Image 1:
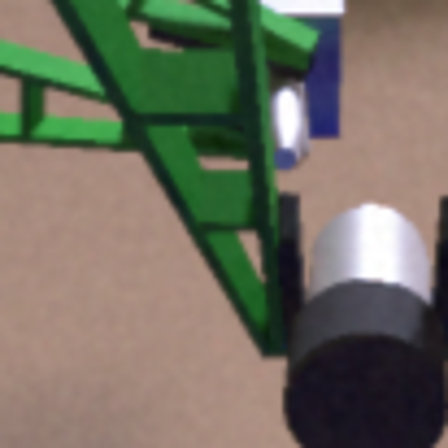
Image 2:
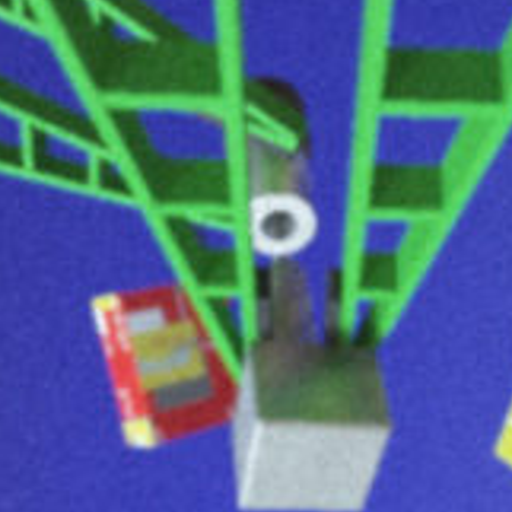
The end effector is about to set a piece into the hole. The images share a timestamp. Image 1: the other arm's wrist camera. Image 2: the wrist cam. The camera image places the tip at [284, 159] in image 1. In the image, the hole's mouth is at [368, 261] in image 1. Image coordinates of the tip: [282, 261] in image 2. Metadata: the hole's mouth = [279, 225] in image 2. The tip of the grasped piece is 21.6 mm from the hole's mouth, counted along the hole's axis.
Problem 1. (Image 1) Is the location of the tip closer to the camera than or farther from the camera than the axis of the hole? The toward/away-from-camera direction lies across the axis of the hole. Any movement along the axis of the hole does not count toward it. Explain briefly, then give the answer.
Image 1: tip at [284, 159], hole at [368, 261]
Image 2: tip at [282, 261], hole at [279, 225]
Let g be the gap along the axis, d the offset away from image 1's camera, and s the offset to the right in image 1
s ≈ -11.4 mm
In image 1 it looks 12.7 mm out along the axis: 0.44 g - 0.89 d - 0.07 s = 12.7
In image 2 it looks 5.5 mm out along the axis: 0.66 g + 0.15 d + 0.74 s = 5.5
Solving: g = 21.7 mm, d = -2.6 mm
Answer: Closer
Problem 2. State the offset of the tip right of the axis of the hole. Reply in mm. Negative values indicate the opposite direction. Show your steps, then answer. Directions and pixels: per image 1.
Tip at [284, 159], hole at [368, 261]
Gap along the axis ≈ 21.6 mm
Pushed straight in, it lands at [274, 232]
Its miss has a component of 96.7 px left
Scale that way ≈ 8.51 px/mm
Offset = 96.7 / 8.51 = 11.4 mm
Answer: -11.4
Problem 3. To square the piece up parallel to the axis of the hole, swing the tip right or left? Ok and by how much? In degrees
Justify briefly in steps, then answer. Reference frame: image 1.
Tip at [284, 159]
20 mm back along its center line: [281, 101]
If it were straight, that would be at [292, 102]
The difference has a component of 11.0 px left
At about 7.1 px/mm, that's 11.0 / 7.1 = 1.5 mm
Its tail end leans asin(1.5 / 20) = 4° that way, so its tip points right
Answer: Left, 4 degrees
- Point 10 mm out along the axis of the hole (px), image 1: [369, 224]
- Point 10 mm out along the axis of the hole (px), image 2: [284, 264]
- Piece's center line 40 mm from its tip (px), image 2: [310, 447]
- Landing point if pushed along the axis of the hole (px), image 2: [270, 172]
